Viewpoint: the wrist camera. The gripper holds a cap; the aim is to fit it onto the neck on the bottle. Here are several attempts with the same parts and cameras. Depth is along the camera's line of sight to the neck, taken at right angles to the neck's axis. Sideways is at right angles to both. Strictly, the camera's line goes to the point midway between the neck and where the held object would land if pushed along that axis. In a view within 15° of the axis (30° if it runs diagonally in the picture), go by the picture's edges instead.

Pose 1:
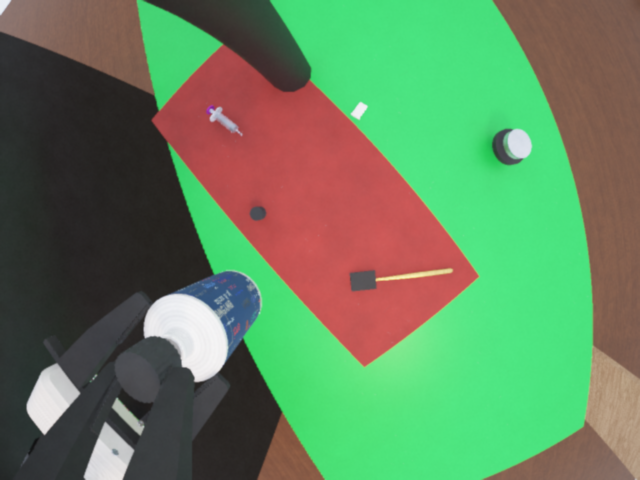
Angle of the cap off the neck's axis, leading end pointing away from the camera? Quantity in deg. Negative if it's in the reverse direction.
0.0
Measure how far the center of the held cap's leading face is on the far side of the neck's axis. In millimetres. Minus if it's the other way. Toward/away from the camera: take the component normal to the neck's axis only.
0.3
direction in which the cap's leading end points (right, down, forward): [0.02, -0.05, 1.00]
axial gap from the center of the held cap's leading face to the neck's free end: 8.2 mm

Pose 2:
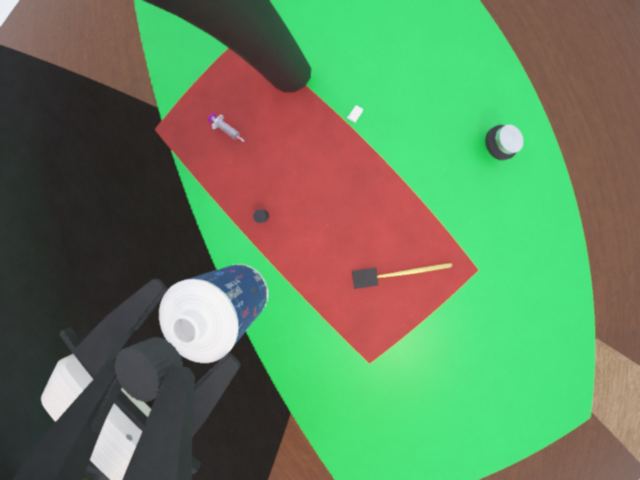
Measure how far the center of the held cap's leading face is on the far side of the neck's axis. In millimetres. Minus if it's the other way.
5.0
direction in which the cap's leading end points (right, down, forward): [0.06, 0.07, 1.00]
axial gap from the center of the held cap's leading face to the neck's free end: 22.4 mm

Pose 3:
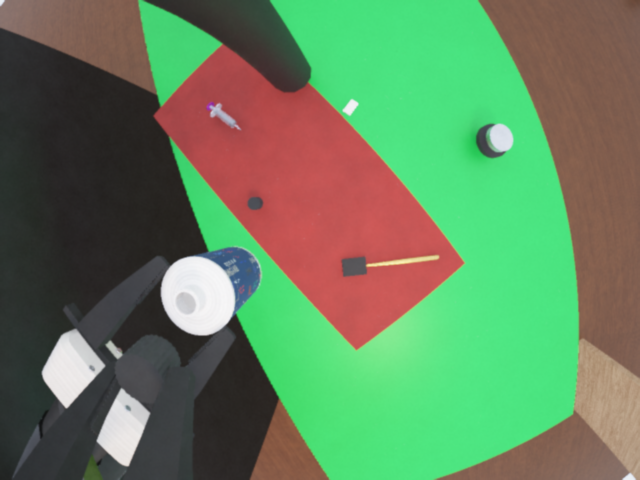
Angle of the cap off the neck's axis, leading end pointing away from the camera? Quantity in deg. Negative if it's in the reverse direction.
3.0
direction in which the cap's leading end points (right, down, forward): [-0.09, -0.09, 0.99]
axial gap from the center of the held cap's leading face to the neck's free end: 37.1 mm

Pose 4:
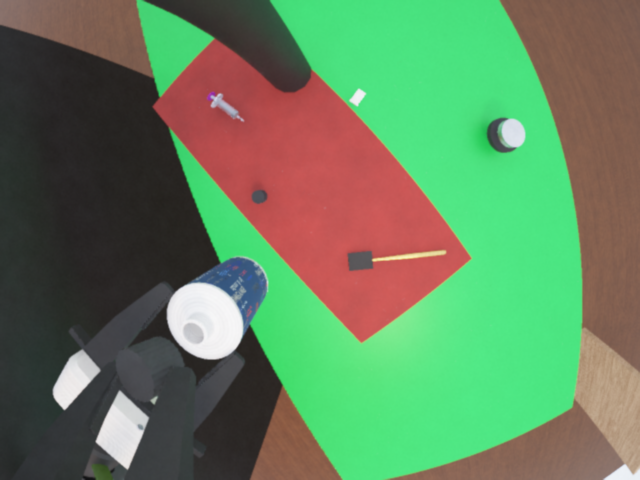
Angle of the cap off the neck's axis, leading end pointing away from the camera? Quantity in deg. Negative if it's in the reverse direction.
-3.3
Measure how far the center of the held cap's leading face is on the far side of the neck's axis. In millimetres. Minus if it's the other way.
-1.5
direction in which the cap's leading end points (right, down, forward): [0.22, 0.01, 0.98]
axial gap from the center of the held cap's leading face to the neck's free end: 32.5 mm

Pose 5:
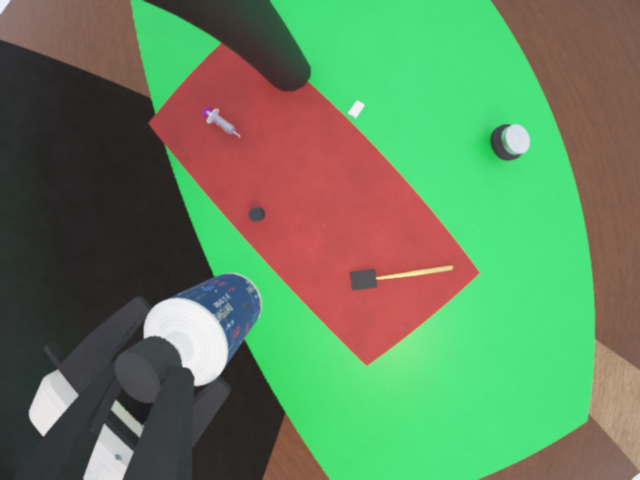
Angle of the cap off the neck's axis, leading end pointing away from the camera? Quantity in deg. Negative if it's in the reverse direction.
-0.5
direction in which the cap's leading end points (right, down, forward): [0.02, -0.05, 1.00]
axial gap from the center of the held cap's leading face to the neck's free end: 7.1 mm

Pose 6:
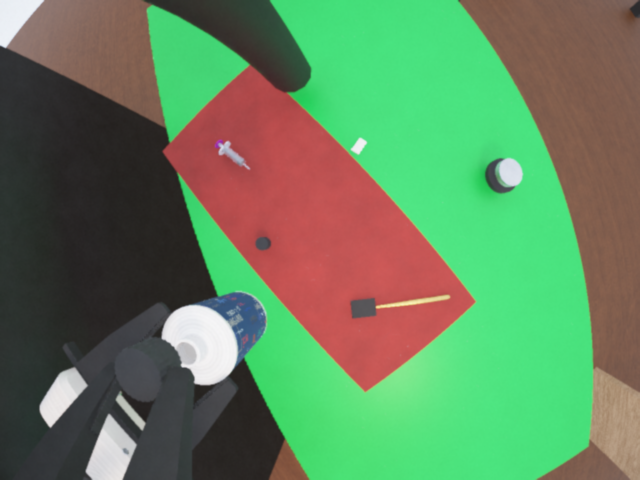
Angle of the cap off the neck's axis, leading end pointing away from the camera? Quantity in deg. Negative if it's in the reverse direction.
2.4
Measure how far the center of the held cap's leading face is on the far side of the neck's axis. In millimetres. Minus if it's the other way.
-2.8
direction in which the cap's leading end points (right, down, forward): [-0.02, 0.07, 1.00]
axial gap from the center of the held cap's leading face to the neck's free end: 26.4 mm

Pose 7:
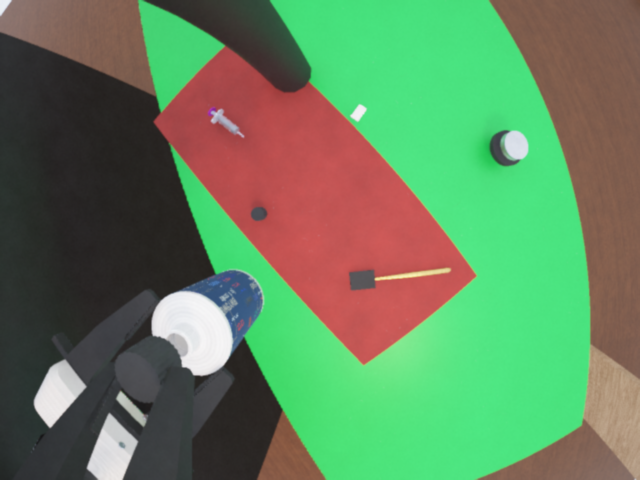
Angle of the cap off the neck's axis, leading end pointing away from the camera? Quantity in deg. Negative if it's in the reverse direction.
0.0
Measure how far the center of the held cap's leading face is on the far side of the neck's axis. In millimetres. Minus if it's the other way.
0.0
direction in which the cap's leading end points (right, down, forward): [0.02, -0.05, 1.00]
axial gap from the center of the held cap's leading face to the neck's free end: 16.2 mm

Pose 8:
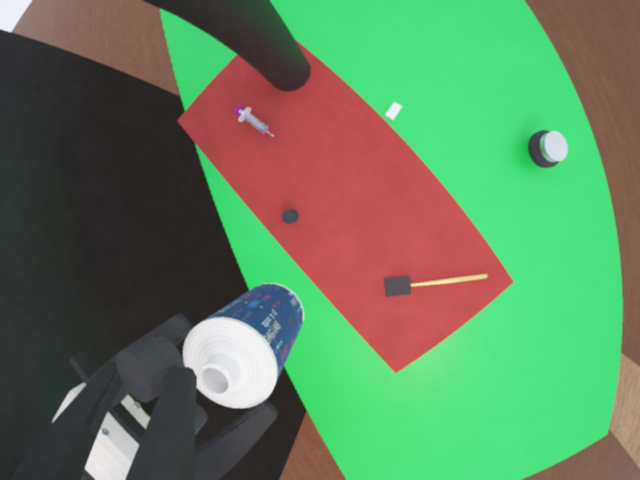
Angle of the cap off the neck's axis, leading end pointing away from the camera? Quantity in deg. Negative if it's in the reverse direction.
-9.8
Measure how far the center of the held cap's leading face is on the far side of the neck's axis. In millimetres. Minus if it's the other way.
9.8
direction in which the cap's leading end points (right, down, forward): [0.31, -0.07, 0.95]
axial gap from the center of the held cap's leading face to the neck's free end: 2.7 mm
